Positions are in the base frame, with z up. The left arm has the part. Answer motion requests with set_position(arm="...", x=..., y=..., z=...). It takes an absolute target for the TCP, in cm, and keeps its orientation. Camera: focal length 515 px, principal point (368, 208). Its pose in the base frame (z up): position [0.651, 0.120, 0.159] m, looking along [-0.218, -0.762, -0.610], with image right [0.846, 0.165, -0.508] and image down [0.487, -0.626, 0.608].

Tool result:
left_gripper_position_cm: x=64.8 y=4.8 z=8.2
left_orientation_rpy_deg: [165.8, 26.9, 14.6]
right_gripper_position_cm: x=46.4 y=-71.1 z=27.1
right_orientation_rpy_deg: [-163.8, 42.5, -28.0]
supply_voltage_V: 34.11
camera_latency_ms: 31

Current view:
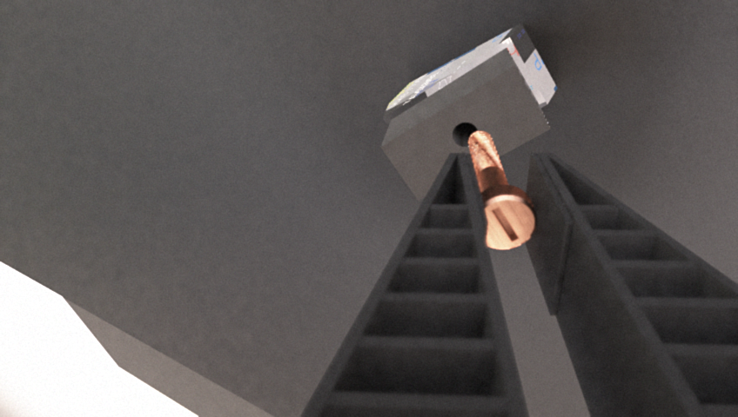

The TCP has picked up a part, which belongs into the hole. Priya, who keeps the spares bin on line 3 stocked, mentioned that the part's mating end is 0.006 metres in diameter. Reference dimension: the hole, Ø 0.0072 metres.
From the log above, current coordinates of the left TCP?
x=64.8 y=4.8 z=8.2

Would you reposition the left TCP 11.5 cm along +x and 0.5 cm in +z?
set_position(arm="left", x=76.3, y=4.8, z=8.7)
